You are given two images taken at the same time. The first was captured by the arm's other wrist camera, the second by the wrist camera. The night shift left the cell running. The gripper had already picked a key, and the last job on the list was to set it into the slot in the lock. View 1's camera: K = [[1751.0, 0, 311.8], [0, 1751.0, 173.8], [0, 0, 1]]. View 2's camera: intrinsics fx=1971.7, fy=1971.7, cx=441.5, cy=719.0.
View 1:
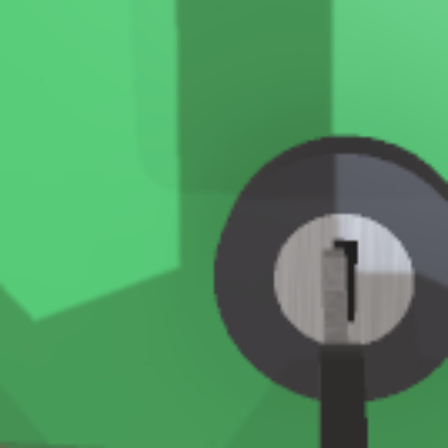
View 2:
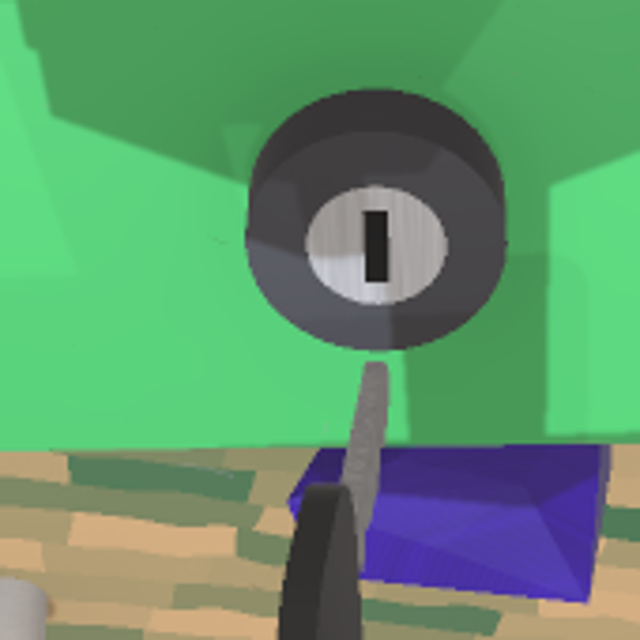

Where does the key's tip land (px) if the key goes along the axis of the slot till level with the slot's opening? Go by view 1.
(342, 220)
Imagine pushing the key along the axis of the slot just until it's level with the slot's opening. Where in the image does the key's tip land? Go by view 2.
(381, 298)
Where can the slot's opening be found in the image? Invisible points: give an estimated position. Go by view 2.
(376, 246)
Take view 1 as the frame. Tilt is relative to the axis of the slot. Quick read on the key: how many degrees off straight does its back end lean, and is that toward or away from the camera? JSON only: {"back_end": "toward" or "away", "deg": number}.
{"back_end": "away", "deg": 8}
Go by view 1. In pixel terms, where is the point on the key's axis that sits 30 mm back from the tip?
(338, 437)
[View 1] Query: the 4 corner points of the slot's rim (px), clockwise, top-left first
(332, 239), (357, 240), (354, 322), (329, 320)
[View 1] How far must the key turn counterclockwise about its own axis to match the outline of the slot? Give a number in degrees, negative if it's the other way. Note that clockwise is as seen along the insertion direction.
-1
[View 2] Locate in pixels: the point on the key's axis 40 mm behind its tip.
(333, 627)
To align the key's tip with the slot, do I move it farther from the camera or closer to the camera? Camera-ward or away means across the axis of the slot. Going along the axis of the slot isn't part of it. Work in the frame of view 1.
Farther
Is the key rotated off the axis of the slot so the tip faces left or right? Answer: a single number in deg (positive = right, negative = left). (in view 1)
-6
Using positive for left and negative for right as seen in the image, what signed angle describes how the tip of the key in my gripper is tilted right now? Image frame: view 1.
6°
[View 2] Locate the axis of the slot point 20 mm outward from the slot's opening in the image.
(373, 373)
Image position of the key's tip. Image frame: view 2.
(380, 381)
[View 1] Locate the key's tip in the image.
(333, 261)
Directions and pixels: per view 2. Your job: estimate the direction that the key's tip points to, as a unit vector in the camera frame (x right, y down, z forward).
[0.07, -0.64, 0.77]
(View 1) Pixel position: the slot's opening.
(343, 280)
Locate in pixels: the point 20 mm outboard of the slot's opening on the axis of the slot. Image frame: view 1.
(330, 351)
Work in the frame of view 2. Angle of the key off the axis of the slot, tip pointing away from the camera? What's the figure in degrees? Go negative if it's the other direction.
+9
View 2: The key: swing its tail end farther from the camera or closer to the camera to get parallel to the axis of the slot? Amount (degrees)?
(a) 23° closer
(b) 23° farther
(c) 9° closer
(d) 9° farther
d
